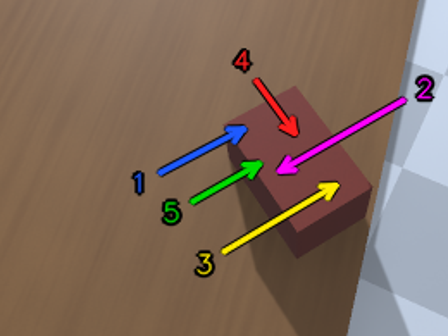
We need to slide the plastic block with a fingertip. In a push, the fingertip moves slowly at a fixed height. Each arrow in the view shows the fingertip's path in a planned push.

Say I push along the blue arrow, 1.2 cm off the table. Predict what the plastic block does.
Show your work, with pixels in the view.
The push goes from (160, 172) to (243, 129).
In the view, it goes mostly right.
The center of mass is at (296, 171).
The push's line passes above the center of mass.
Pushing right, above the center of mass, turns it clockwise.
Answer: It slides, and turns clockwise by about 20° (seen from above).
